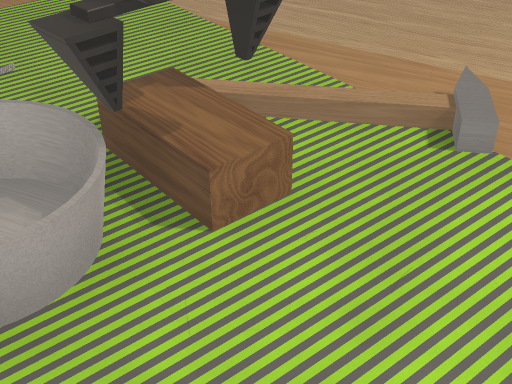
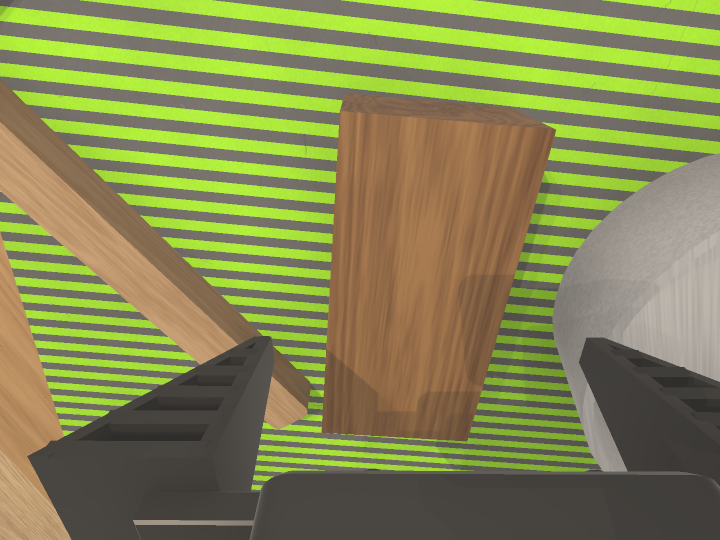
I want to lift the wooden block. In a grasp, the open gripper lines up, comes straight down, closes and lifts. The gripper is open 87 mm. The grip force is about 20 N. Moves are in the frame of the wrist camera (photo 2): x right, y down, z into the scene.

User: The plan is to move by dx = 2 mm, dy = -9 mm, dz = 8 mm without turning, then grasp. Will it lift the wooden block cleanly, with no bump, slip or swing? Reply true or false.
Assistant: false

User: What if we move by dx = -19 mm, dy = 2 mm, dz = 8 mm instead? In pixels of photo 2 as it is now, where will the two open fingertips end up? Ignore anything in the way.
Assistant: (214, 350) and (503, 350)

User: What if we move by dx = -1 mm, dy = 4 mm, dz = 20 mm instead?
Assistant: (281, 349) and (547, 350)

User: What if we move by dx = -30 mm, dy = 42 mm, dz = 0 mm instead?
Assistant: (167, 500) and (477, 501)

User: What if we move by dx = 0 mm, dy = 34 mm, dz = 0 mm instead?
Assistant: (273, 471) and (582, 472)

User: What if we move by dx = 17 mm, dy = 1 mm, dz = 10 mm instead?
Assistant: (334, 346) and (619, 347)

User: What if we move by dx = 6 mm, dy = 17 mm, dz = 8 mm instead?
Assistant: (298, 402) and (590, 403)
